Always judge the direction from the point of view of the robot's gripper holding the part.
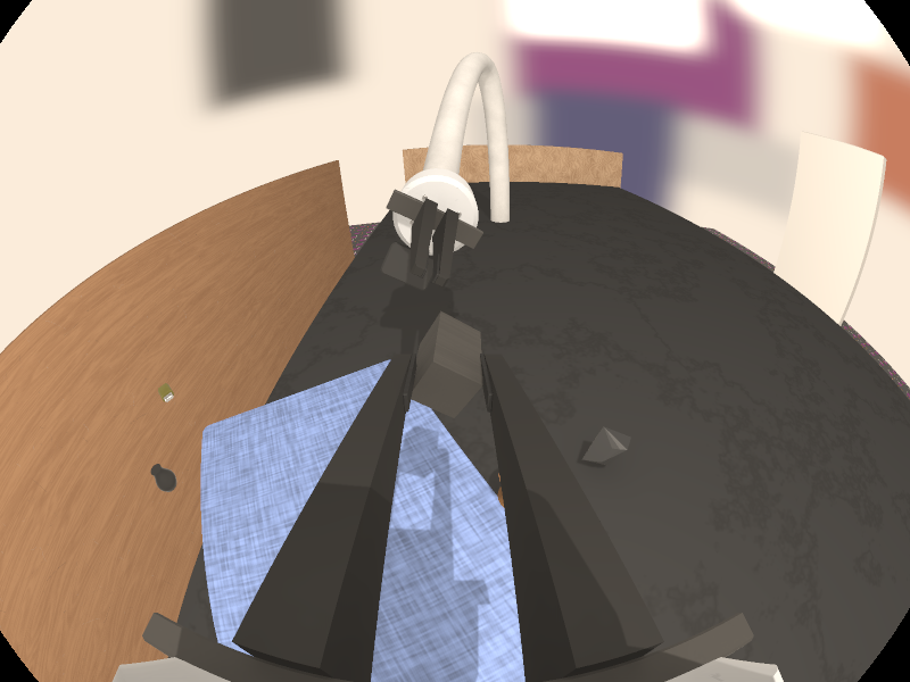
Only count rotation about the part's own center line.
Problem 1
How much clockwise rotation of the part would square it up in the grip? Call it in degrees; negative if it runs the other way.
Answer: -30

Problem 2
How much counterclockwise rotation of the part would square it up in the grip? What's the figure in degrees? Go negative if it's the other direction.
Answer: 30
